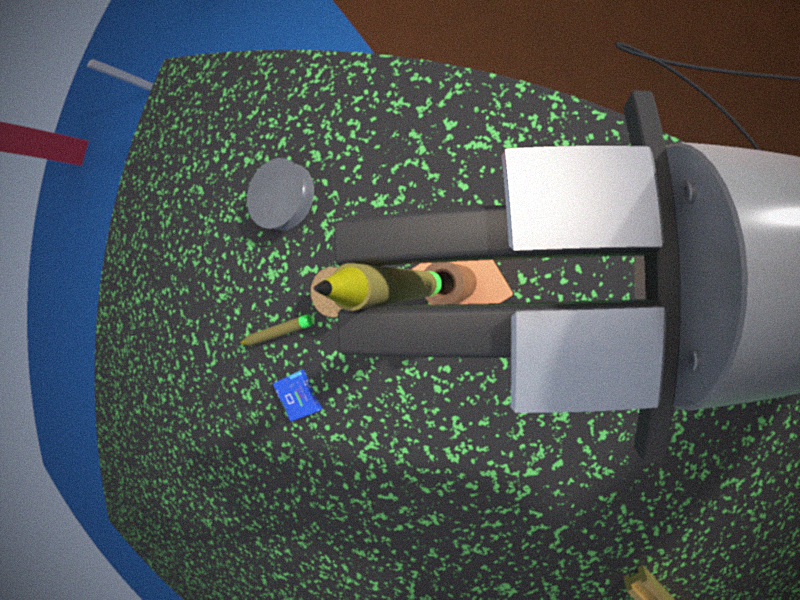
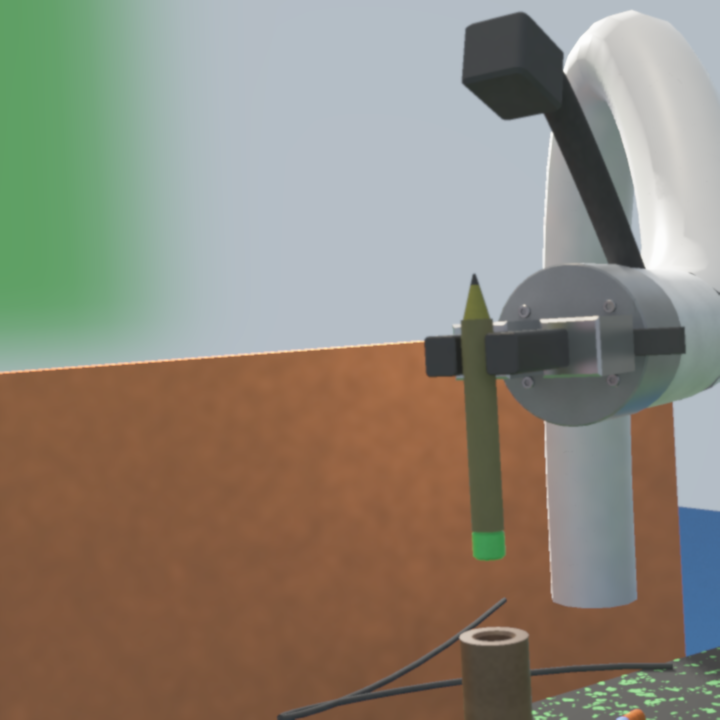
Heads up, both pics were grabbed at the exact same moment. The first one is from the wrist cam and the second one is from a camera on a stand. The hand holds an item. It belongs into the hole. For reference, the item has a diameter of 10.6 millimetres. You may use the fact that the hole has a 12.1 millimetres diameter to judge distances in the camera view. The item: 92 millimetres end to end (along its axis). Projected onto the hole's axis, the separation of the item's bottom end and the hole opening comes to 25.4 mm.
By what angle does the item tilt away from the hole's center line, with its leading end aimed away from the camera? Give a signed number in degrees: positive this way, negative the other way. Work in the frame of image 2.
-1

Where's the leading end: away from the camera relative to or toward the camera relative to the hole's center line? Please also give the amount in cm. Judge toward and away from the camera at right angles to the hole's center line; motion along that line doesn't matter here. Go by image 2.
0.00 cm
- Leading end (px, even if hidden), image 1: [429, 283]
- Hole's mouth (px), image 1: [441, 283]
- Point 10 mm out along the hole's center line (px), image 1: [437, 283]
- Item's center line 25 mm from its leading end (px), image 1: [413, 284]
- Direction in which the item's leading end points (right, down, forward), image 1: [0.31, -0.04, 0.95]
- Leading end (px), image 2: [489, 558]
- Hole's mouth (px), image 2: [493, 635]
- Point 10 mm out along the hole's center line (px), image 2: [492, 605]
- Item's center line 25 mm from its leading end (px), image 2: [485, 481]
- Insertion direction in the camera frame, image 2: [0.06, 1.00, 0.04]
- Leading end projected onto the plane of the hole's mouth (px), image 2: [493, 635]
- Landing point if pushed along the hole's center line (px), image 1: [441, 283]
